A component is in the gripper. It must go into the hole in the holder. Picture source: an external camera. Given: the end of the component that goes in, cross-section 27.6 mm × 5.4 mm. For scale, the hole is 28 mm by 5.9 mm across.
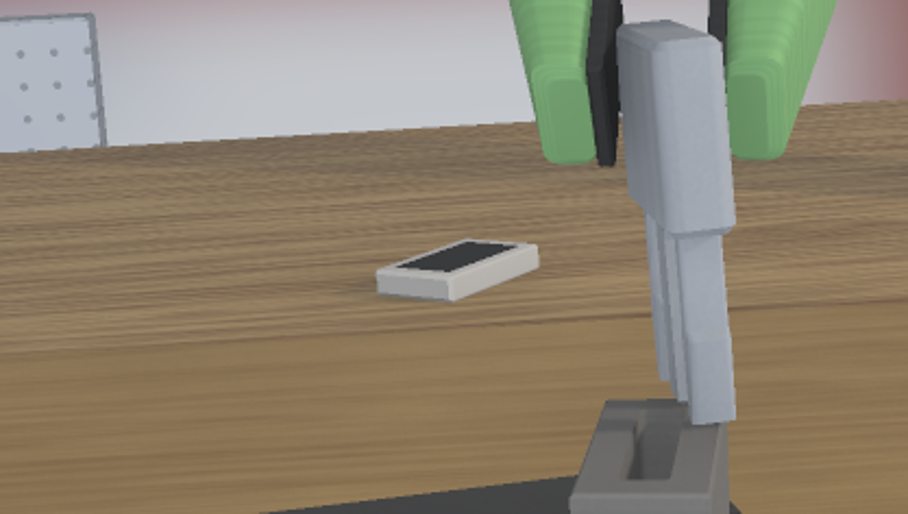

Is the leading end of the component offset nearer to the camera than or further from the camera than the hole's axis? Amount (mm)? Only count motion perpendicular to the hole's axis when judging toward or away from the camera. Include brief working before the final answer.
Tip at (695, 397), hole at (653, 442)
Gap along the axis ≈ 0.5 mm
Pushed straight in, it lands at (695, 400)
Its miss has a component of 40.6 px further from the camera
Scale that way ≈ 2.36 px/mm
Offset = 40.6 / 2.36 = 17.2 mm
Answer: 17.2 mm further

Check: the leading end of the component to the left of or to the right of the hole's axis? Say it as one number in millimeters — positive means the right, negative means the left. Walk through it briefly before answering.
Tip at (695, 397), hole at (653, 442)
Gap along the axis ≈ 0.5 mm
Pushed straight in, it lands at (695, 400)
Its miss has a component of 43.0 px to the right
Scale that way ≈ 8.09 px/mm
Offset = 43.0 / 8.09 = 5.3 mm
Answer: 5.3

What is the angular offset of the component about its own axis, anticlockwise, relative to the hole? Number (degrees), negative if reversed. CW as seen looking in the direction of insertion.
15

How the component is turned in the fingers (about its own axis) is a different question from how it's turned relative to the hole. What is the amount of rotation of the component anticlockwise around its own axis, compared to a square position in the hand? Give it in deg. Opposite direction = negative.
15

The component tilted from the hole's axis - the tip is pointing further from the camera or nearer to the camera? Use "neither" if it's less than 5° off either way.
neither

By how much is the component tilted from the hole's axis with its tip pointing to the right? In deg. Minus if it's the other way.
3

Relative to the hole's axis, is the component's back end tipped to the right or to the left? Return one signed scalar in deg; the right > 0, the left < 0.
-3

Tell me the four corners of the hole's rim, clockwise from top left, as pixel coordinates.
(639, 409), (686, 408), (670, 480), (617, 480)

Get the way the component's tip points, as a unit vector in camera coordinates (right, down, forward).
[0.10, 0.97, 0.22]

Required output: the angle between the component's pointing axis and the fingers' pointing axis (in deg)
55
